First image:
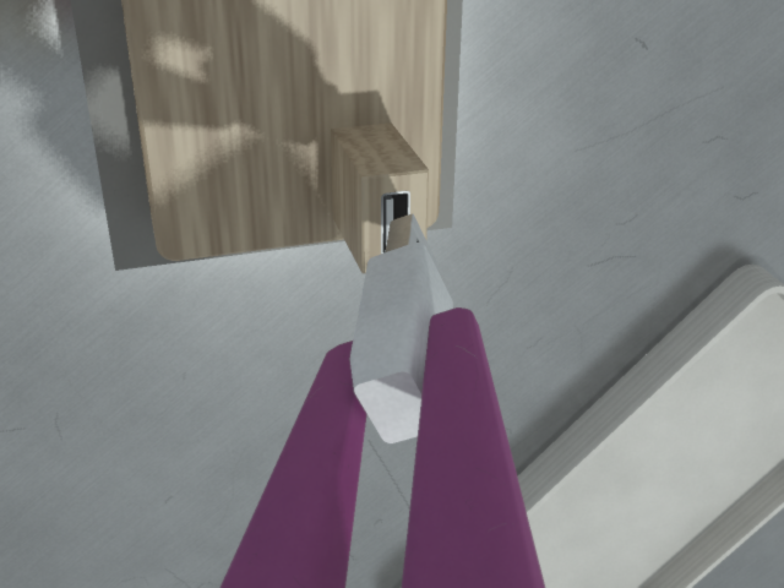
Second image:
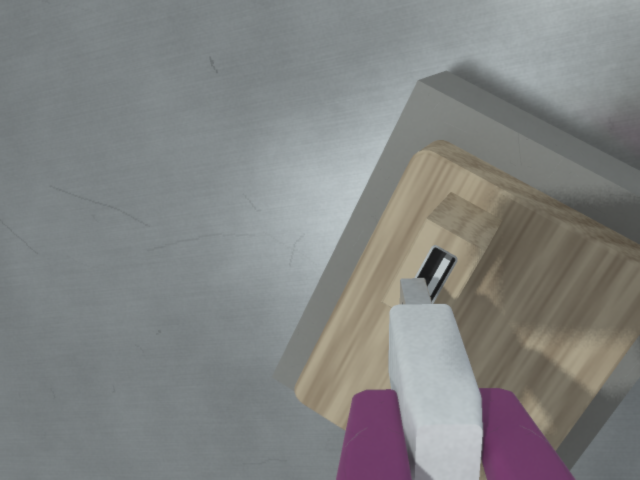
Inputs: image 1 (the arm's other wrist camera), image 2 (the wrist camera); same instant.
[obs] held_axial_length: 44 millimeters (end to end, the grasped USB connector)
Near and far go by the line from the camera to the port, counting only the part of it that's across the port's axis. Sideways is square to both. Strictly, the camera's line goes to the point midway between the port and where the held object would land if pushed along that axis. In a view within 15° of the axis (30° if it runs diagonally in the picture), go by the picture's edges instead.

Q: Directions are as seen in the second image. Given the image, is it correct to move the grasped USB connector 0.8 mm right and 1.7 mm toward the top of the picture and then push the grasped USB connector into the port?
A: No. Swing the grasped USB connector's tail end 20° left and 6° toward the top of the picture, pivoting on its tip. Twist it 25° clockwise, as seen from its tail end. Then make that move, and slide it straight in.
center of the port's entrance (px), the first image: [395, 223]
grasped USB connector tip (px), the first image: [415, 244]
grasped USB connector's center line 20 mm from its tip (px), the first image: [407, 309]
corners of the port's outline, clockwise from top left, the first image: [383, 195], [408, 192], [407, 251], [382, 254]
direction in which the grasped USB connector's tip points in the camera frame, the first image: [0.08, -0.56, 0.82]
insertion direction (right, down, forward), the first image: [-0.28, -0.50, 0.82]
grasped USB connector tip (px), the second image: [411, 307]
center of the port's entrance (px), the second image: [430, 278]
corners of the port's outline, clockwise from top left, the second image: [434, 246], [456, 258], [427, 309], [406, 297]
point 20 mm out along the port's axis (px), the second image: [405, 314]
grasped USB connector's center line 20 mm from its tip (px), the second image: [425, 365]
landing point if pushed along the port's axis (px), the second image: [426, 286]
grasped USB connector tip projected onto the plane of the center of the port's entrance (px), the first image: [395, 214]
